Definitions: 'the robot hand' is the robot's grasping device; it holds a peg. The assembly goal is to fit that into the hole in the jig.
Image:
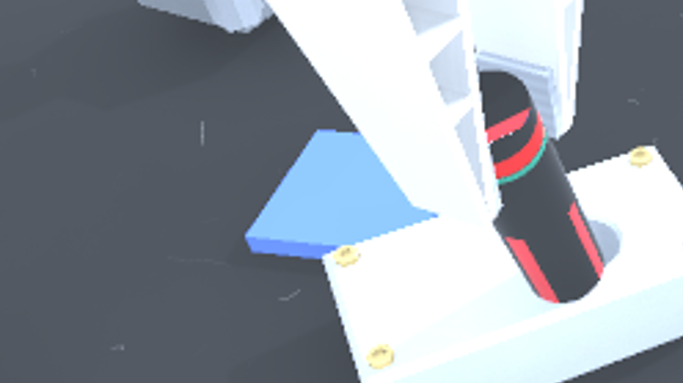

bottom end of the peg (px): [565, 267]
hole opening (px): [578, 243]
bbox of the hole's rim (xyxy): [538, 216, 619, 272]
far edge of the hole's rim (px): [572, 217]
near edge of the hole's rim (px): [584, 271]
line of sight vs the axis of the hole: 47°
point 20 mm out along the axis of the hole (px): [565, 176]
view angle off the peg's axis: 33°
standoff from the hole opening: 2.6 mm
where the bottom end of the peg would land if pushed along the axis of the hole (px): [567, 276]
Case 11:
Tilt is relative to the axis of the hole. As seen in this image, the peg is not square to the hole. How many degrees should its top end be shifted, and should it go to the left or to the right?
9 degrees, to the right
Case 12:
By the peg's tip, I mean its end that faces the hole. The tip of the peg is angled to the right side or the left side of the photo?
It is angled to the right side.
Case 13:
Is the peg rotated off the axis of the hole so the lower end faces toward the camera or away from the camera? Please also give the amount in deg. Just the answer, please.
14° away
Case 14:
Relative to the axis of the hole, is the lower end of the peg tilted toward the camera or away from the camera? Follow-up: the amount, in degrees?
14° away
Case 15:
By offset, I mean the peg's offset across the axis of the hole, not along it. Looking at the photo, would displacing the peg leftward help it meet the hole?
No
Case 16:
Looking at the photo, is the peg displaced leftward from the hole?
Yes
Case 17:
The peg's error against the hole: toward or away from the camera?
Toward
